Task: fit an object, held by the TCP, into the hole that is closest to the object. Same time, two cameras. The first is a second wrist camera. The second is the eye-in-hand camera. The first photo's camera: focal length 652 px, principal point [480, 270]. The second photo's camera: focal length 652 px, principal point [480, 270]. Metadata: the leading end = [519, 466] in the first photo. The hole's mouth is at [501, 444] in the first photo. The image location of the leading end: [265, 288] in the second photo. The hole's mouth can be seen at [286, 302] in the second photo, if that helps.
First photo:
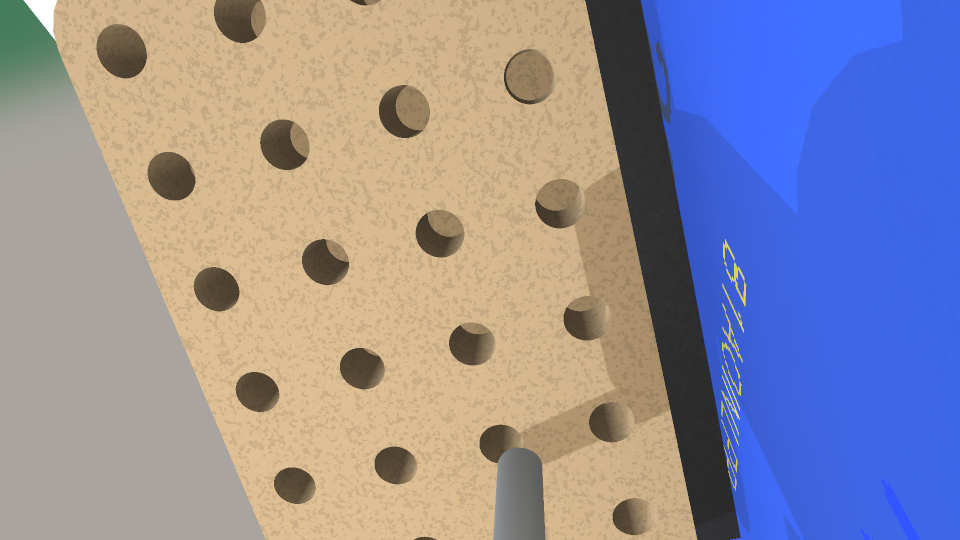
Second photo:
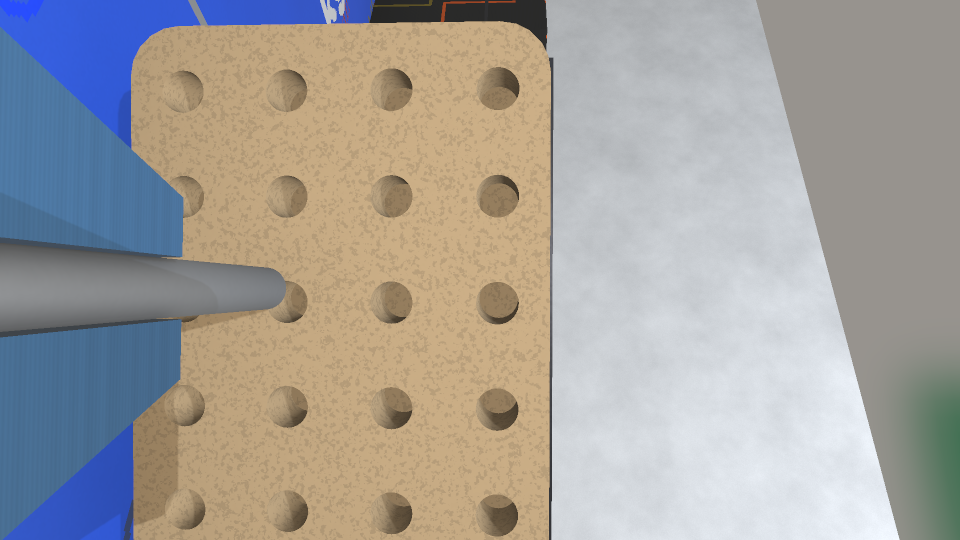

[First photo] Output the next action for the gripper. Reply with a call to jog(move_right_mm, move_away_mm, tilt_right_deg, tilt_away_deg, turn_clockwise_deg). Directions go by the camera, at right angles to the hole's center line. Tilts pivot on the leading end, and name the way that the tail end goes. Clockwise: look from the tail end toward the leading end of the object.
jog(-3.0, -1.7, 0, -3, 0)
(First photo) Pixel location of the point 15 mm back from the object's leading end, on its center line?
[519, 536]
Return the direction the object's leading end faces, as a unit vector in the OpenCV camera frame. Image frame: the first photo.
[0.06, -0.34, 0.94]
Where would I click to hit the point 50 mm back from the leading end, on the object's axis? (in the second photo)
[57, 287]
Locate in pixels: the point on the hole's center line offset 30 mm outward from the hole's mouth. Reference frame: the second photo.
[203, 317]
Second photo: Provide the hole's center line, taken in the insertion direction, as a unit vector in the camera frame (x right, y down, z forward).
[0.05, -0.02, 1.00]
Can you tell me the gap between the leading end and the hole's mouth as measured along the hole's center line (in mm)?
3.3 mm
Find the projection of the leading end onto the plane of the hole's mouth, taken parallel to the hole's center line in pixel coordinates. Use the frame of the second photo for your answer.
[272, 287]
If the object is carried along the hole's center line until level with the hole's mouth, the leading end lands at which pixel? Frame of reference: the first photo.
[519, 454]
